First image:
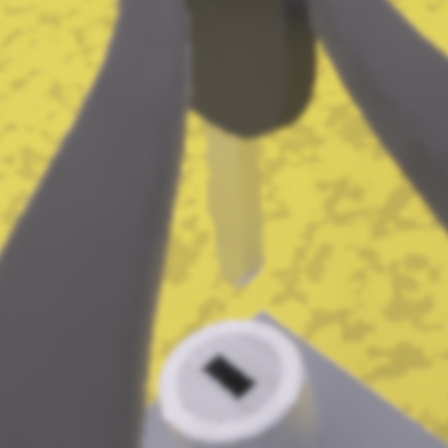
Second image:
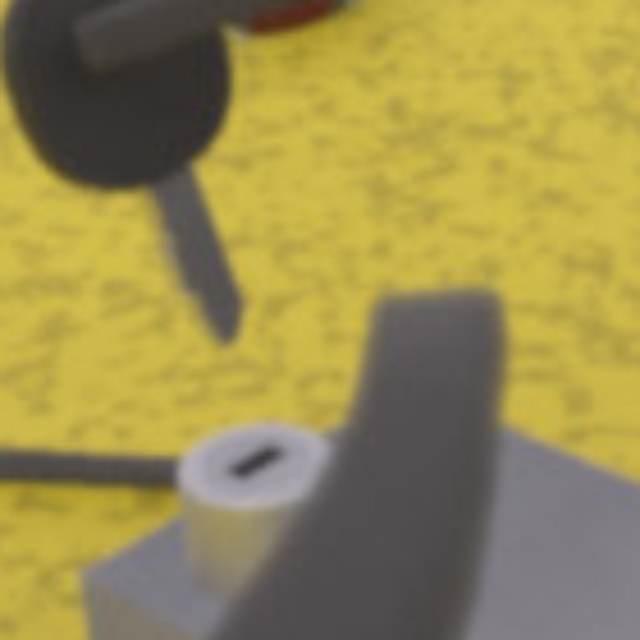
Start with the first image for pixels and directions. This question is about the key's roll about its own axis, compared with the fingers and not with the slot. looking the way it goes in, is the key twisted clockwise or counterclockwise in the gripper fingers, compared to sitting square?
counterclockwise
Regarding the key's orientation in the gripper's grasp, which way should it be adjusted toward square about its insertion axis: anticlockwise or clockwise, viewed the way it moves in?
Clockwise
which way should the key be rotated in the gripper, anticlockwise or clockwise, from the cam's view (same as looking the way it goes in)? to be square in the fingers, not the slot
clockwise
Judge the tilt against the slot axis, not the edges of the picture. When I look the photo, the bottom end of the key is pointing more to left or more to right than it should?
left
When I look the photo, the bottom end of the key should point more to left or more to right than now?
right
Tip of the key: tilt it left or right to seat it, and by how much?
Right by 14°
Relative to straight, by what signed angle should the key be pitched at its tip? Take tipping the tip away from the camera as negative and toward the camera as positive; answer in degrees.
-11°
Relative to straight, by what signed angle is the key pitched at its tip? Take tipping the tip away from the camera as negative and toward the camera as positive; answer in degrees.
+11°
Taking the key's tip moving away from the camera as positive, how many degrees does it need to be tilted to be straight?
11°
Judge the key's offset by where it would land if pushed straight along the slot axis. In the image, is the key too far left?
No
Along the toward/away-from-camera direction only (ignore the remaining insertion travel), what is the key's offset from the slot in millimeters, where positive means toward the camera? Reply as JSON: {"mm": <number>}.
{"mm": -1}
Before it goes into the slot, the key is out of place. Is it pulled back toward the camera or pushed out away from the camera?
Pushed out
